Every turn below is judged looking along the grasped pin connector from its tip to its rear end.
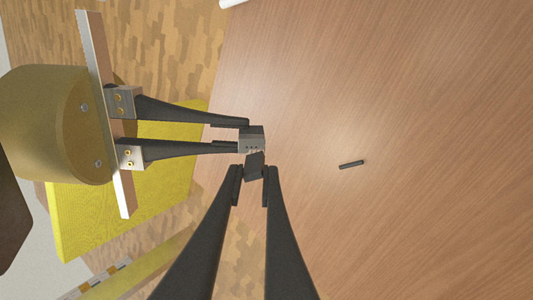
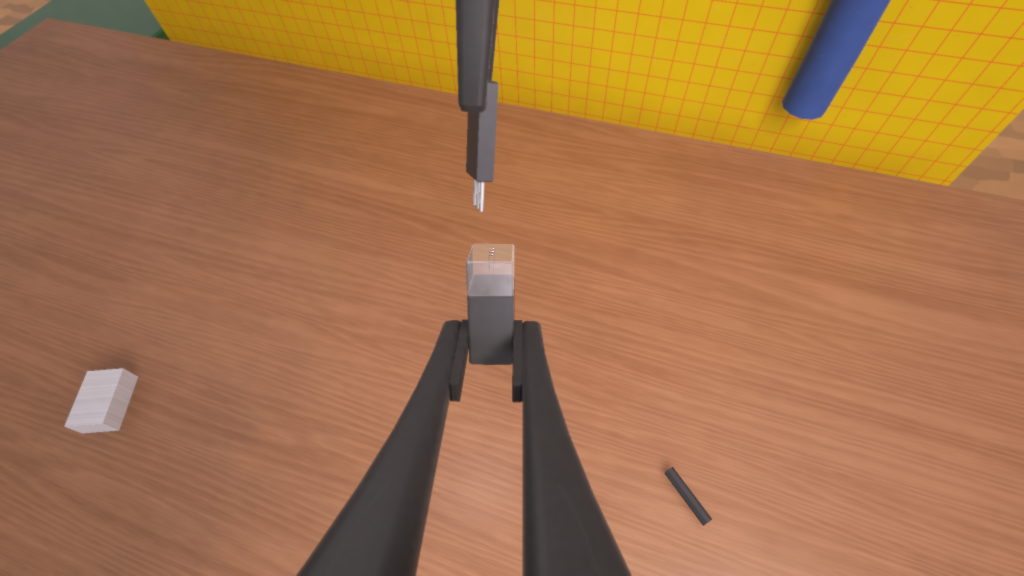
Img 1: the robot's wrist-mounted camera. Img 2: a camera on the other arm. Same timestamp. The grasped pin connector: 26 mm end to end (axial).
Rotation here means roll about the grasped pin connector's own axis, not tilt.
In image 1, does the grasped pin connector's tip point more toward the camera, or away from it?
away
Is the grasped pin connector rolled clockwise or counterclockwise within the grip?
clockwise
